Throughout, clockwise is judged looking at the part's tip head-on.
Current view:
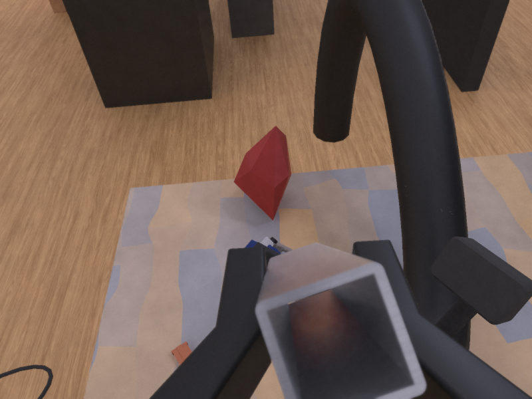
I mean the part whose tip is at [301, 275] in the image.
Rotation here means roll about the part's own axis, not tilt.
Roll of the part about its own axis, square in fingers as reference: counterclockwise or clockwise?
clockwise
